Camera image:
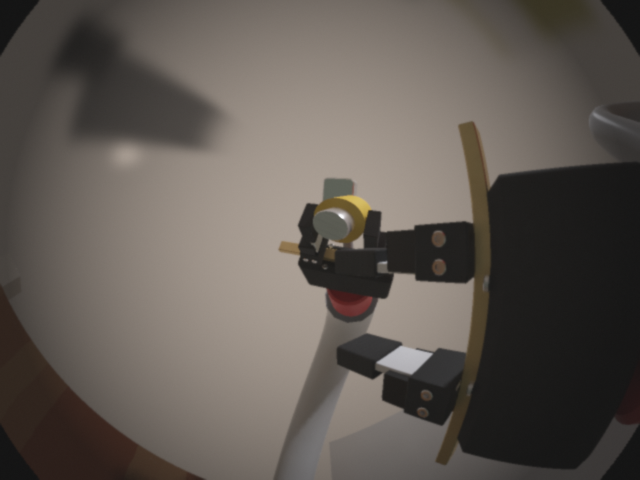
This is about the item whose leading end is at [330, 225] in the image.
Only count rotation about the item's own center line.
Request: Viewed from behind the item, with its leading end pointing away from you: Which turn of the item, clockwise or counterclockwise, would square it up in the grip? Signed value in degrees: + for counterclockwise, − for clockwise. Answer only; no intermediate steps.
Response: -15
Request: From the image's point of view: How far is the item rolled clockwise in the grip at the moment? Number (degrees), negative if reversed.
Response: 15
